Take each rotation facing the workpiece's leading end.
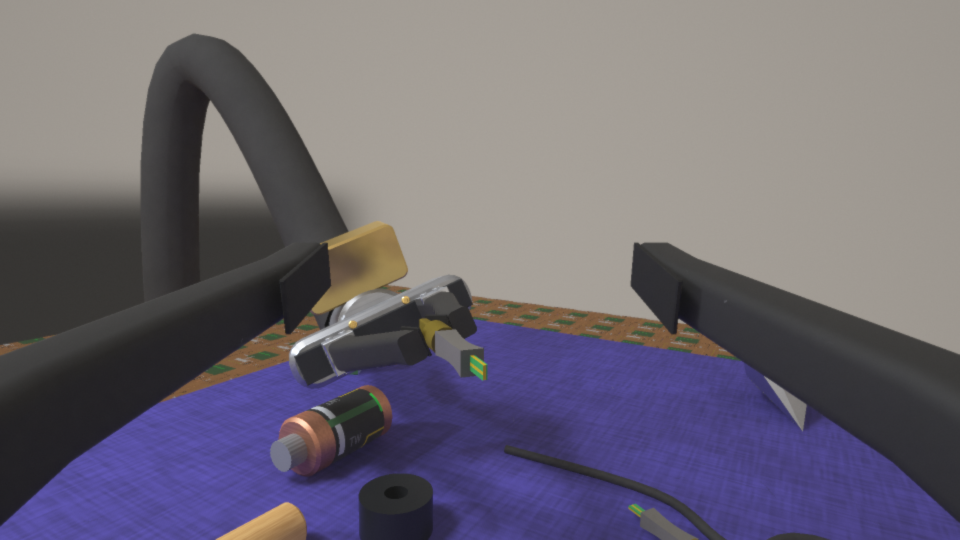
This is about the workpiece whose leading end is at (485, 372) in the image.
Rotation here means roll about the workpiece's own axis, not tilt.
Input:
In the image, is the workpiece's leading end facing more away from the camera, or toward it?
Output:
Toward

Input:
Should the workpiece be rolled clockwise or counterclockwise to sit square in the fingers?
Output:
Counterclockwise

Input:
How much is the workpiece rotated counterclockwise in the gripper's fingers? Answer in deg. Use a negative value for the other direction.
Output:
-21
